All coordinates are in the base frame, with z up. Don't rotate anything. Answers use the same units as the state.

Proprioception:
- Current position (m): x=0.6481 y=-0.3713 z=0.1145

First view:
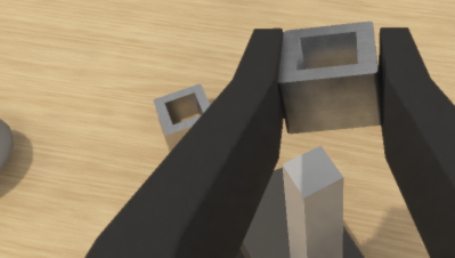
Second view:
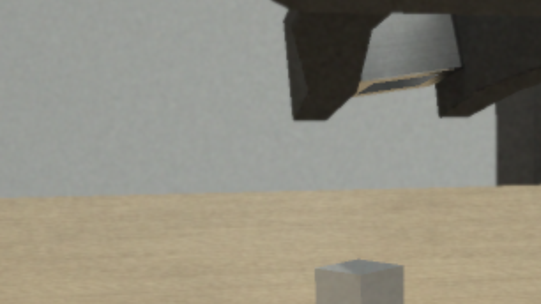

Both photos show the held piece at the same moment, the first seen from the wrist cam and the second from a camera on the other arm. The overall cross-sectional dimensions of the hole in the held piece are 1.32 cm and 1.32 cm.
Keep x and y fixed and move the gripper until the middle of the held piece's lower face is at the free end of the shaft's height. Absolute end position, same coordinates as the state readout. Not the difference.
x=0.6481 y=-0.3713 z=0.0778
